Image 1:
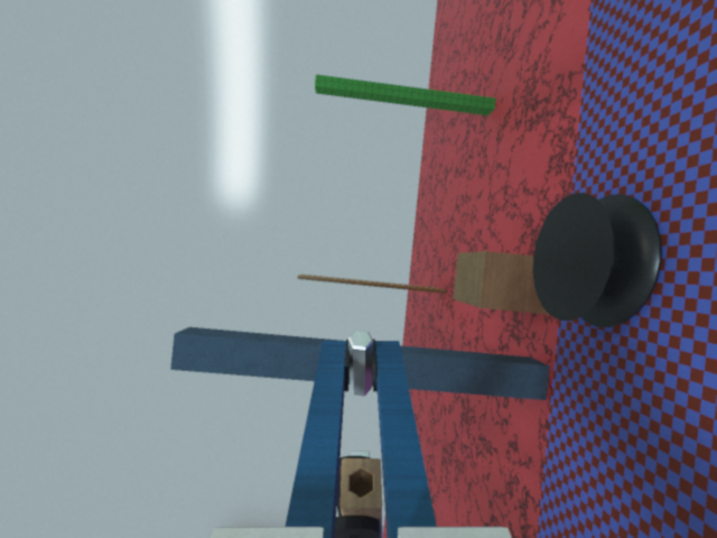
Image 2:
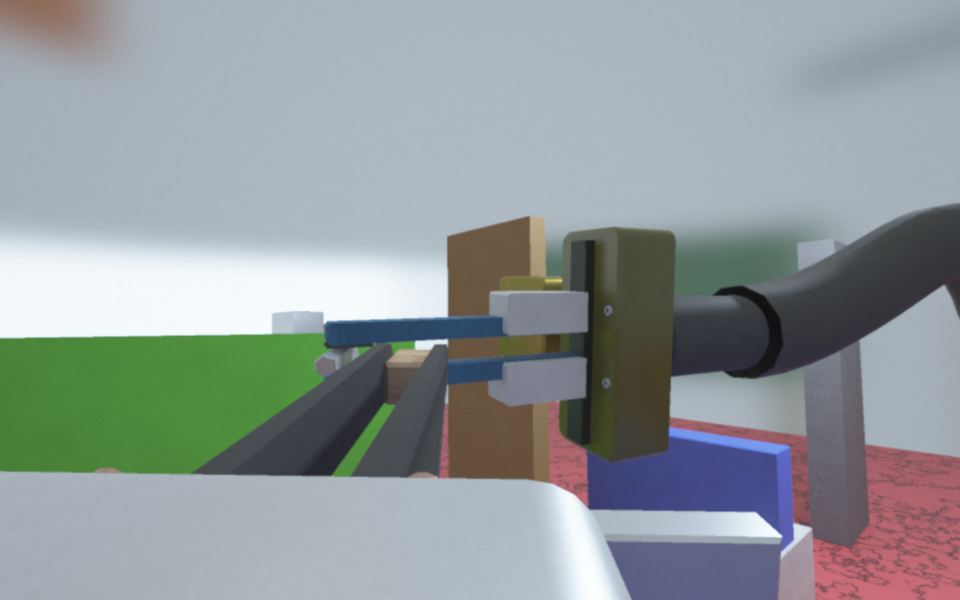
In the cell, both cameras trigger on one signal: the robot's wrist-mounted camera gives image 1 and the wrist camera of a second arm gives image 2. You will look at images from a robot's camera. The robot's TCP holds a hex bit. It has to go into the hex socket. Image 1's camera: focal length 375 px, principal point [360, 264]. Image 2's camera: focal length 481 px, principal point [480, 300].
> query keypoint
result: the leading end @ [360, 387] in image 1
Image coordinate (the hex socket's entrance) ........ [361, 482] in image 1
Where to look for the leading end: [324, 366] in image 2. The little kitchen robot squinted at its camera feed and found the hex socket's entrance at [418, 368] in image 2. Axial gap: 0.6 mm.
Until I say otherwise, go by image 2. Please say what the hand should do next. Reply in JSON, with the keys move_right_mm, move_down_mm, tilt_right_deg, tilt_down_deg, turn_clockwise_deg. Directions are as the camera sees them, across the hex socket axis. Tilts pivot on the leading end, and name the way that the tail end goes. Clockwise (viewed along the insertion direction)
{"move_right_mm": 33.7, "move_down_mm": 0.5, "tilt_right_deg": 0, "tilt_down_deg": -1, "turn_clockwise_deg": 21}
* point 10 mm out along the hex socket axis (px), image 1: [360, 470]
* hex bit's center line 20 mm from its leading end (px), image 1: [360, 358]
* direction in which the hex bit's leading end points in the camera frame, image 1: [0.00, 0.74, 0.67]
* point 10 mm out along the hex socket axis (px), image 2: [422, 362]
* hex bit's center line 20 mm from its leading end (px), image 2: [341, 356]
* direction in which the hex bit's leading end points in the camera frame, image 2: [-0.01, 0.06, -1.00]
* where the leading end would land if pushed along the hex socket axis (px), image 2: [324, 366]
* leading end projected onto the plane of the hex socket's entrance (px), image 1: [360, 388]
